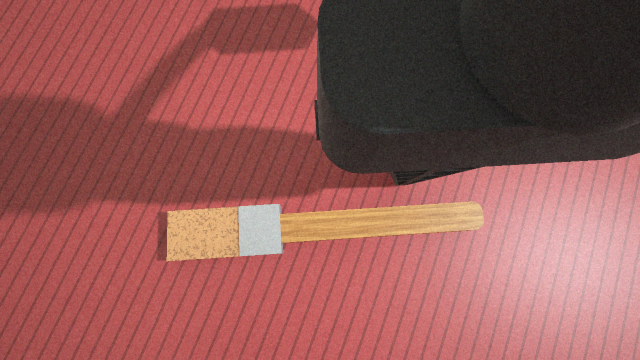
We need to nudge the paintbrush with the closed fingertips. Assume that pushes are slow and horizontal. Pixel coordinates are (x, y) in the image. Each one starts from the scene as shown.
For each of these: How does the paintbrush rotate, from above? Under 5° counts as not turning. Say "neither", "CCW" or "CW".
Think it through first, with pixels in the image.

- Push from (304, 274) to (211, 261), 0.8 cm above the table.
Center of mass: (305, 227)
Looking along the push, its line passes 2.9 cm left of the center of mass.
The fingertip meets that side 79° from head-on, so it slides along it, and the force ends up near the center of mass.
Answer: neither

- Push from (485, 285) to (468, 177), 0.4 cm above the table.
Center of mass: (305, 227)
Looking along the push, its line passes 11.2 cm right of the center of mass.
Pushing on the right turns it counterclockwise.
Answer: CCW

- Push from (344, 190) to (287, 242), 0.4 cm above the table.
Center of mass: (305, 227)
Looking along the push, its line passes 0.1 cm right of the center of mass.
That leaves almost no lever to turn it.
Answer: neither
